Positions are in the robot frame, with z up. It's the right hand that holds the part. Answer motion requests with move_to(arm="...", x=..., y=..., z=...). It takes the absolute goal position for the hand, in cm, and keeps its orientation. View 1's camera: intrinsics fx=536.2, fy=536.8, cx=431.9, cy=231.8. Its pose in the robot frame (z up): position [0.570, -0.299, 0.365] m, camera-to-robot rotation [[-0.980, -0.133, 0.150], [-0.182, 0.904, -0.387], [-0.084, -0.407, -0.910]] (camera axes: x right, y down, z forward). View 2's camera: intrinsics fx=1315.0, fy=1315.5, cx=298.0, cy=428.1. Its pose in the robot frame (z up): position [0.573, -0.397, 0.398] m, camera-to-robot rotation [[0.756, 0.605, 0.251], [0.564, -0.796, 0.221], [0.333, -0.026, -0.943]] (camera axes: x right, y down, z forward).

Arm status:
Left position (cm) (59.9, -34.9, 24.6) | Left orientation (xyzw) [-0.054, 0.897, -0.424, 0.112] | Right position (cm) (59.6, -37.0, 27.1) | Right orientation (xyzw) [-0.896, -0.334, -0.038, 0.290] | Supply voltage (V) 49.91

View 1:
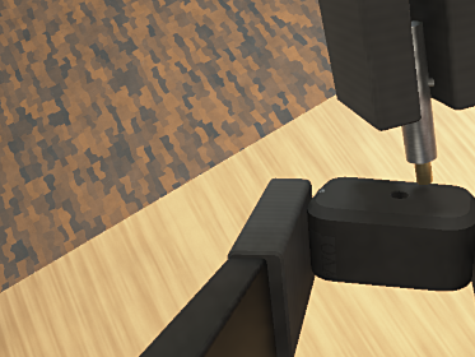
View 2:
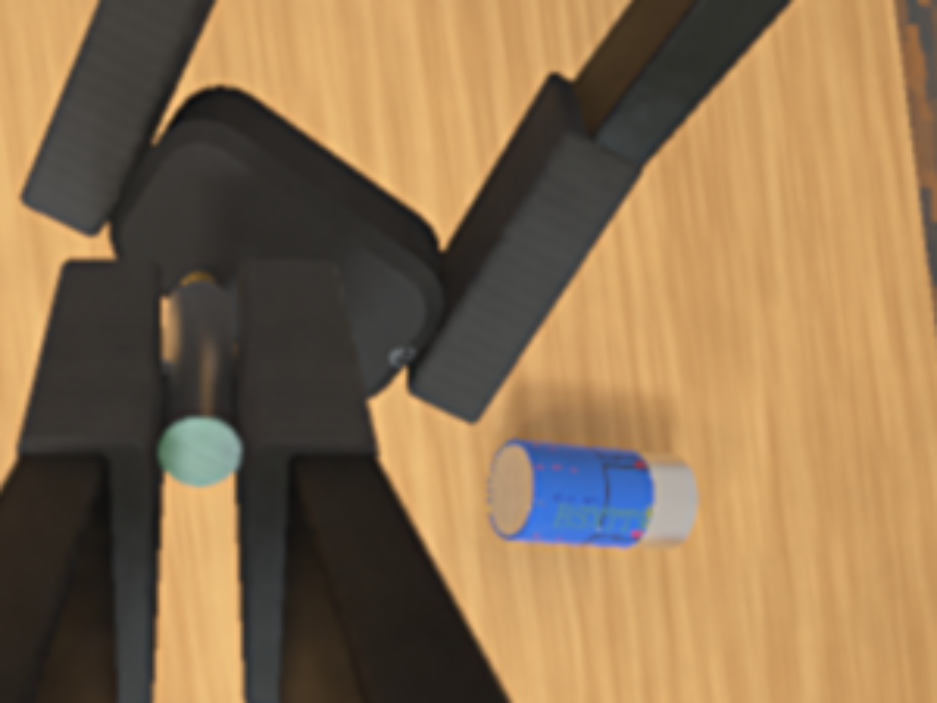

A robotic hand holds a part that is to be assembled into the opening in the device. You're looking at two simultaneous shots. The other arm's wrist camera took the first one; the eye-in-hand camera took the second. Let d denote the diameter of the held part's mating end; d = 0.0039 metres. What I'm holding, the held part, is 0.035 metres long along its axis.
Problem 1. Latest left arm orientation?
[-0.054, 0.897, -0.424, 0.112]
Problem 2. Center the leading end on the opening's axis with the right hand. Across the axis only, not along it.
move_to(arm="right", x=60.1, y=-36.6, z=27.4)
